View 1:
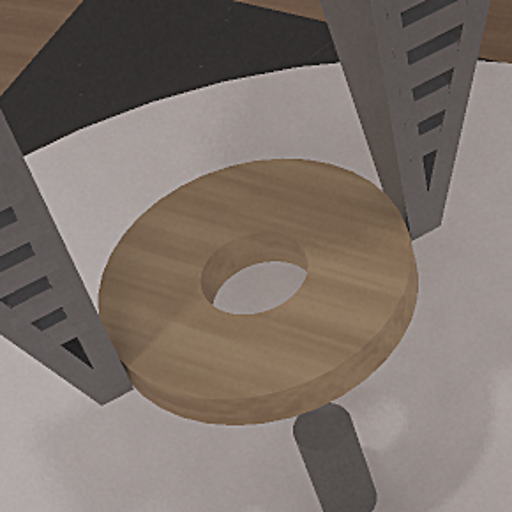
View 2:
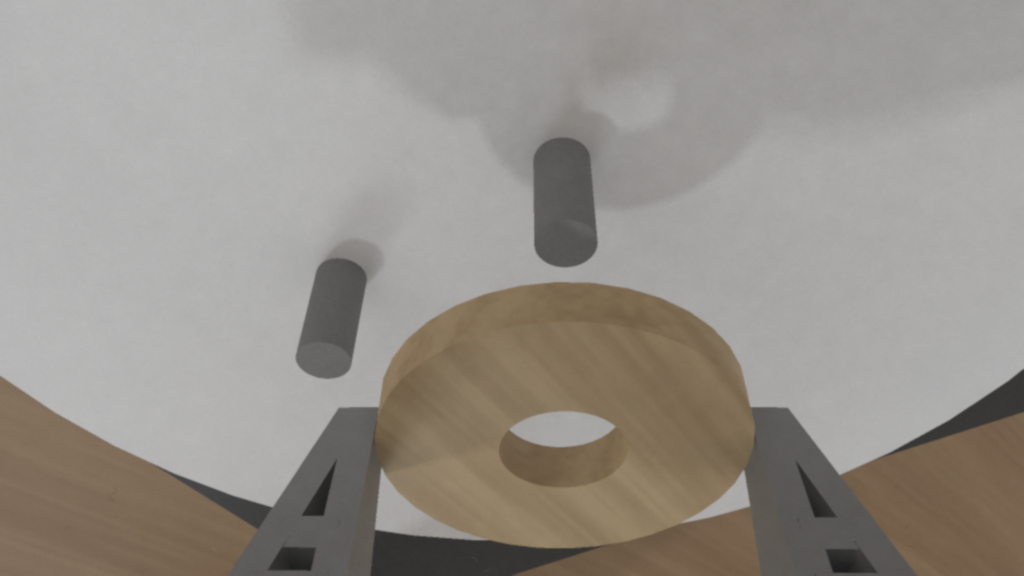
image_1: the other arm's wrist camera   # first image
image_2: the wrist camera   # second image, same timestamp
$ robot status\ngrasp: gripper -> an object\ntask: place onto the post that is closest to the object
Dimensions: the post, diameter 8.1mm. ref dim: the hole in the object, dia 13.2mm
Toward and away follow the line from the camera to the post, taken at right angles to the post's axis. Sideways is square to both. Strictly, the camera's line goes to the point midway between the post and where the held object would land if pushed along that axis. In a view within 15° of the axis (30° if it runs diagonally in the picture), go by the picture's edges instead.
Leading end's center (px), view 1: (264, 301)
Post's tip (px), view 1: (322, 426)
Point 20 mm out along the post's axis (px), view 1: (287, 331)
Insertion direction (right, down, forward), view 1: [0.12, 0.57, 0.81]
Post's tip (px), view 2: (565, 244)
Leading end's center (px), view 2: (561, 410)
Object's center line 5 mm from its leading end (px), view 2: (563, 449)
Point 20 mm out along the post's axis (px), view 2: (571, 362)
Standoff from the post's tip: 26.7 mm
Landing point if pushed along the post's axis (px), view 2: (555, 244)
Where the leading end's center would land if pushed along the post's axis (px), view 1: (313, 431)
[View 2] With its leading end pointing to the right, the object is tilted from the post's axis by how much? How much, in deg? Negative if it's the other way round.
0
